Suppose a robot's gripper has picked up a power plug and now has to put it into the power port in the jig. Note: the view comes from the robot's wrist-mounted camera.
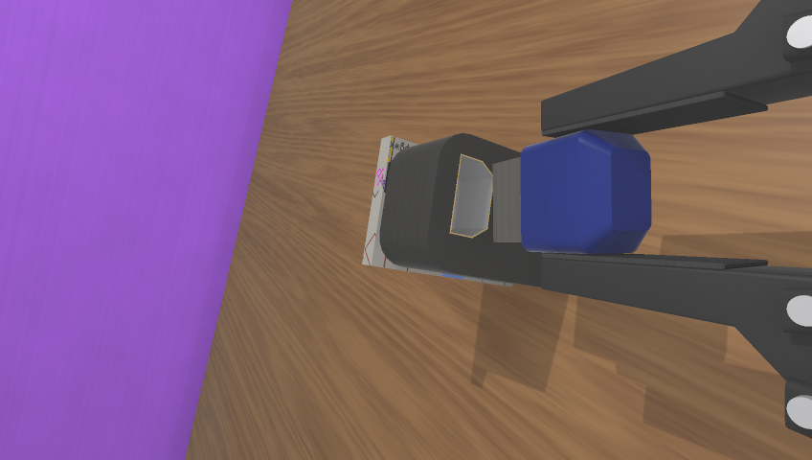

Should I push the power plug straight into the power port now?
No. Tilt the power plug's tail end 8° to the far side, pivoting on its leading end. Twist it 10° clockwise, as seen from its tail end. Shift the power plug 2.5 mm toward the top of the picture and 7.0 mm to the near side. Then slide it straight in.
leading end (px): (510, 203)
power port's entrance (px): (473, 198)
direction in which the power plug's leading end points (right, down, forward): [-0.41, 0.02, 0.91]
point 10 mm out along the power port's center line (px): (495, 196)
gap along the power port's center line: 9.2 mm
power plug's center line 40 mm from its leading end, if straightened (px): (631, 195)
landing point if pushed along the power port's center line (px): (490, 204)
